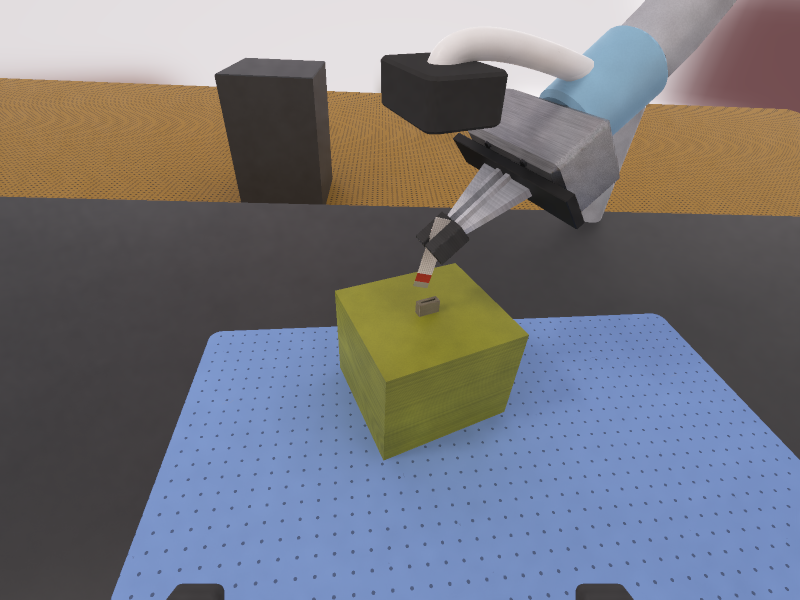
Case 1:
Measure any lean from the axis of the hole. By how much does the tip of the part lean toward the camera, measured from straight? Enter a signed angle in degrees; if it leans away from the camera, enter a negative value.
10°
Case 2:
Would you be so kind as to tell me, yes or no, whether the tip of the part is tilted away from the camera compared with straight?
No
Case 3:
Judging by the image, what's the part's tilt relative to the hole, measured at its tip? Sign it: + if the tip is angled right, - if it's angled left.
-12°
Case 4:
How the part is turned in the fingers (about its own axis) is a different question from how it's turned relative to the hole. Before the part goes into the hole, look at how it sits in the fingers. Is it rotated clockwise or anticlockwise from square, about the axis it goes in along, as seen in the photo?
It's rotated clockwise from square.
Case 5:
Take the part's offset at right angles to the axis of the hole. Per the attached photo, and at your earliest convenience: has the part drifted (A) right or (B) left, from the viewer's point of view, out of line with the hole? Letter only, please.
B
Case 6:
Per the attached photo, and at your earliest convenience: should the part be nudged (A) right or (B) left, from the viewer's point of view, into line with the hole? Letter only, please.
A
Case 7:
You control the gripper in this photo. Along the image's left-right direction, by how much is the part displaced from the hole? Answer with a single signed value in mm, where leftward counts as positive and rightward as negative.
+6.2 mm
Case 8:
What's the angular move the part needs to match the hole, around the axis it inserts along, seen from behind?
16 degrees counterclockwise
